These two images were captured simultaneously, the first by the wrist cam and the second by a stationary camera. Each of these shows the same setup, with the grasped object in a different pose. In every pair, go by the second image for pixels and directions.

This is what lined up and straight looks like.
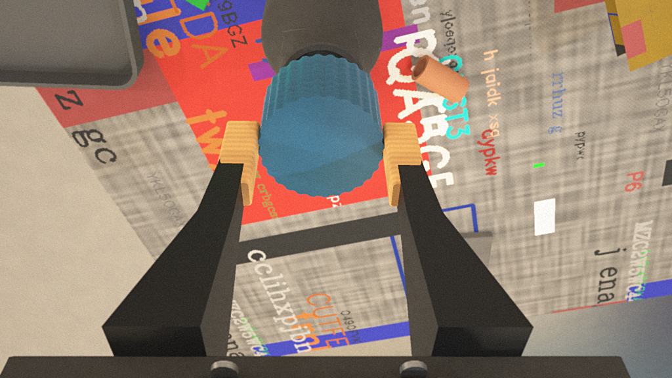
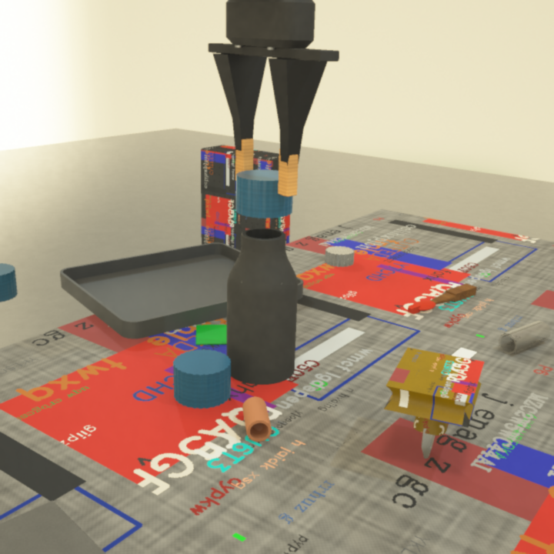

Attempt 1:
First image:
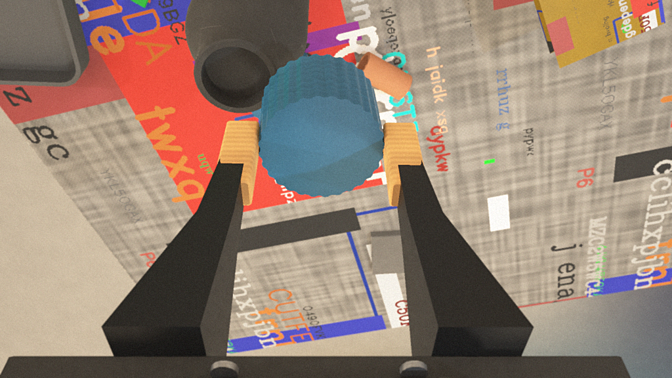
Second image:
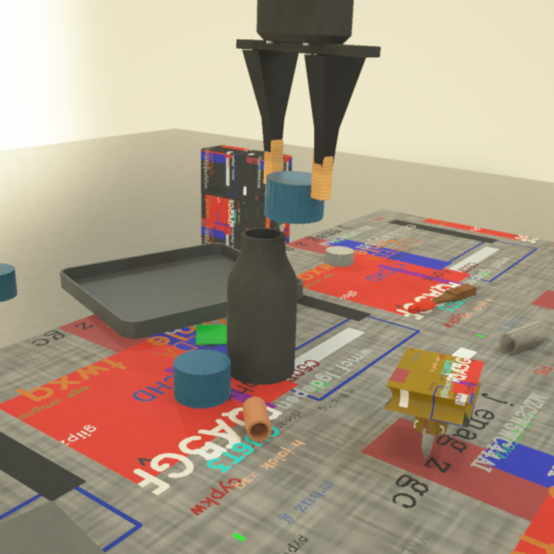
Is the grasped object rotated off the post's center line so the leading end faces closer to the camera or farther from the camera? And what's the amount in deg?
2 deg farther
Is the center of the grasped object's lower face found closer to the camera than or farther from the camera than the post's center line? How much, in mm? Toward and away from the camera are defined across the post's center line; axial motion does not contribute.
23 mm closer
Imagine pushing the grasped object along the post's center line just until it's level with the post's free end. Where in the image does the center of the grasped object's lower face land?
(292, 244)
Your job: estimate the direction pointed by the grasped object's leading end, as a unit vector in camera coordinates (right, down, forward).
[-0.05, 0.93, 0.37]
